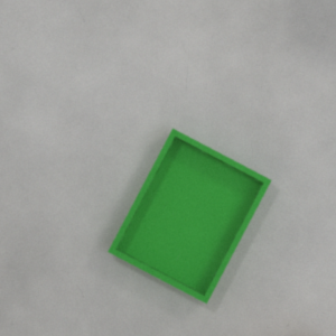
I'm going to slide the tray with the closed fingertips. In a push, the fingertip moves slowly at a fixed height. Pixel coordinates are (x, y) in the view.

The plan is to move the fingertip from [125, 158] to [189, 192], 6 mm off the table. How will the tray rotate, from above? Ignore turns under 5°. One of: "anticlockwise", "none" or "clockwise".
clockwise
